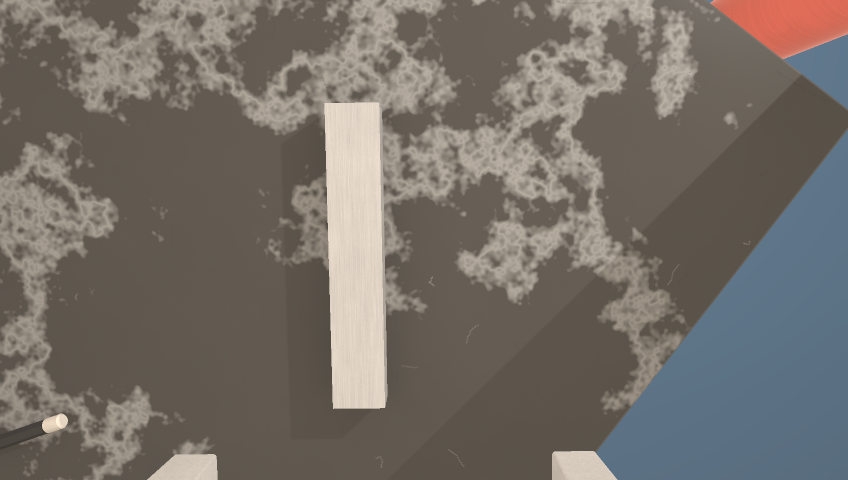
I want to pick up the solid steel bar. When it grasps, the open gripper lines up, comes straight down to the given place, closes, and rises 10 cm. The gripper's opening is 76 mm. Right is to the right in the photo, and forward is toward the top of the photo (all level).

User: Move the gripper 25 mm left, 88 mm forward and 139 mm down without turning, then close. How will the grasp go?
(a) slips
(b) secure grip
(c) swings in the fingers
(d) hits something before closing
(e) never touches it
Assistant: e
